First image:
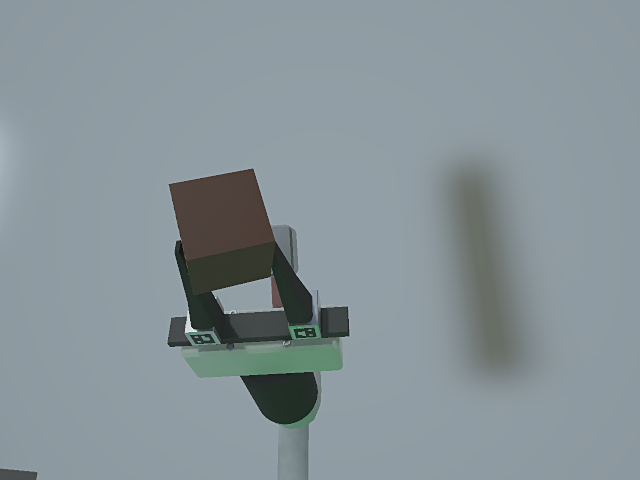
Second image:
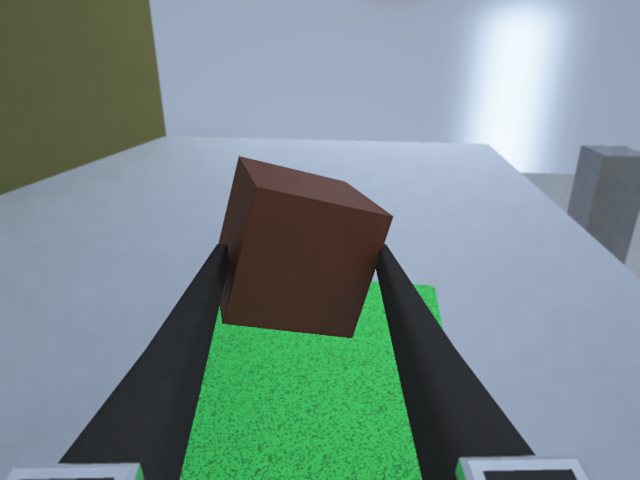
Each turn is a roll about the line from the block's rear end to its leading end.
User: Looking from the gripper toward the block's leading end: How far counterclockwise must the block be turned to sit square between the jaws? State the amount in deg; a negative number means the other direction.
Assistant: 15.5
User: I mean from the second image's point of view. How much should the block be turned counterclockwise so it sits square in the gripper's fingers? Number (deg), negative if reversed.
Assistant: 15.5
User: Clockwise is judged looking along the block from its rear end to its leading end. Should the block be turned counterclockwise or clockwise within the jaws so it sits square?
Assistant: counterclockwise
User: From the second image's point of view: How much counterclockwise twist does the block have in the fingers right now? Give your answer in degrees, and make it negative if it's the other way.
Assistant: -15.5
